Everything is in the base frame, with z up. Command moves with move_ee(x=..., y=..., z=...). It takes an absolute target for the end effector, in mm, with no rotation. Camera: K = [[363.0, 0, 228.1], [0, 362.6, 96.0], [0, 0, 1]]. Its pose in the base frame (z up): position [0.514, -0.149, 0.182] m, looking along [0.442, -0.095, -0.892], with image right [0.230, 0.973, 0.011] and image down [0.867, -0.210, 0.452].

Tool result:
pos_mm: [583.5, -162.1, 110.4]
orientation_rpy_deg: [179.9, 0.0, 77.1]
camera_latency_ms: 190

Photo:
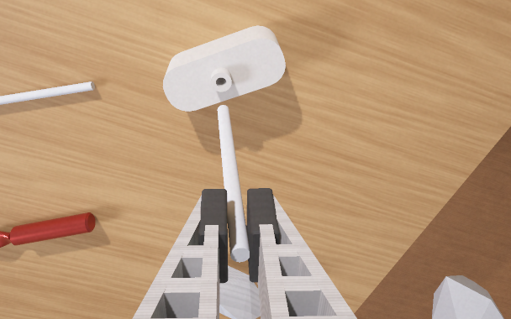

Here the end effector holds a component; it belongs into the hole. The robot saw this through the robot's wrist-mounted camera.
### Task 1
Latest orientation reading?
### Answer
[179.9, 0.0, 77.1]
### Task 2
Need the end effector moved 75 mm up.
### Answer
move_ee(x=583.5, y=-162.1, z=185.4)
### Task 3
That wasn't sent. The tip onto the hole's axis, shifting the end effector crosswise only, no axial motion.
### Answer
move_ee(x=582.7, y=-163.0, z=110.4)
